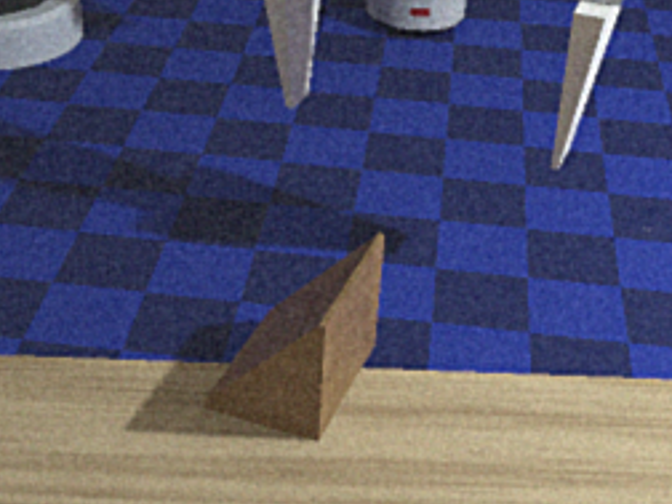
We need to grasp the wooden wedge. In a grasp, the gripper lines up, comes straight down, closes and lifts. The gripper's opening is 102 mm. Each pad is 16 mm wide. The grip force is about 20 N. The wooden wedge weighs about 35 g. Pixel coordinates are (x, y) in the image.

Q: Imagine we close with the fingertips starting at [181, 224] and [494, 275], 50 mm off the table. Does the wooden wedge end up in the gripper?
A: No
